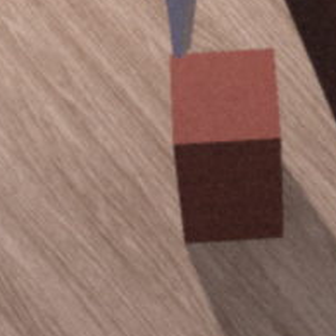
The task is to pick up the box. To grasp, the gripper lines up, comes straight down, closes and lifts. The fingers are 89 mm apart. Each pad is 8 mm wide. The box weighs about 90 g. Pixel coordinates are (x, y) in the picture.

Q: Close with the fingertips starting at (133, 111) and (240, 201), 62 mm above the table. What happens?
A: It slips out as the fingers close.
